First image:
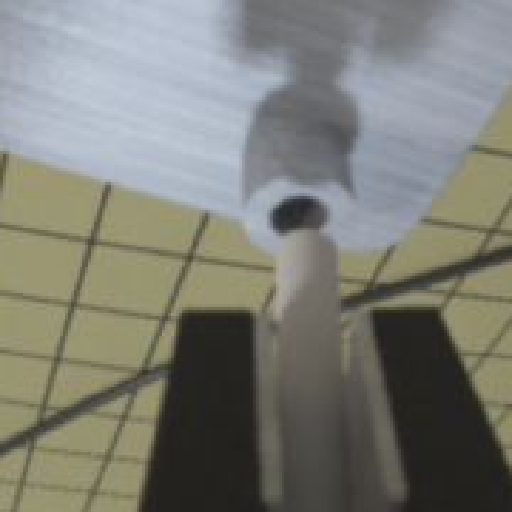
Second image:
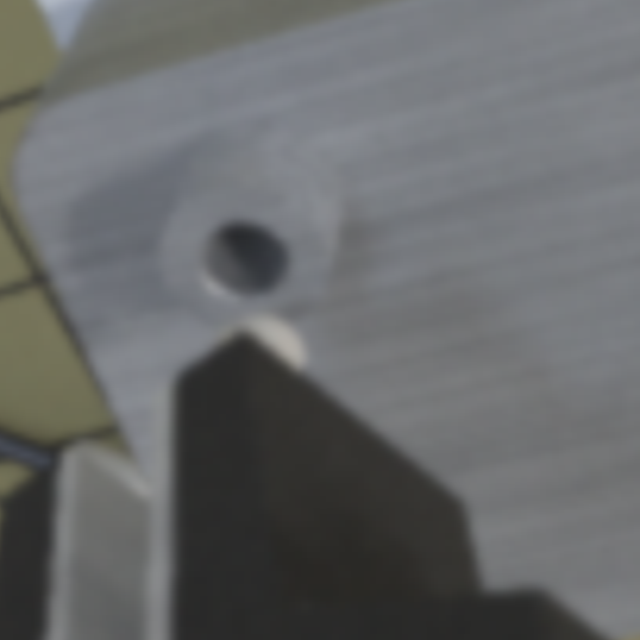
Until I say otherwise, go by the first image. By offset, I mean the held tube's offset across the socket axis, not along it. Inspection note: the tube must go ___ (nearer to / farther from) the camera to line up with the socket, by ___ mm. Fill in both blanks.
Farther from, 3.5 mm
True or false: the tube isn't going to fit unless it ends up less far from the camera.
False
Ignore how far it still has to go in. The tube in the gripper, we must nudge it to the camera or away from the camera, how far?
Away from the camera, 3.5 mm.
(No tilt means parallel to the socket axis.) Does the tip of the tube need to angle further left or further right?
Further left
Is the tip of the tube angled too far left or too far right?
Too far right
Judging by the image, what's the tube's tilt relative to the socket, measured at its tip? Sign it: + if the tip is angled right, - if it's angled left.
2.3°
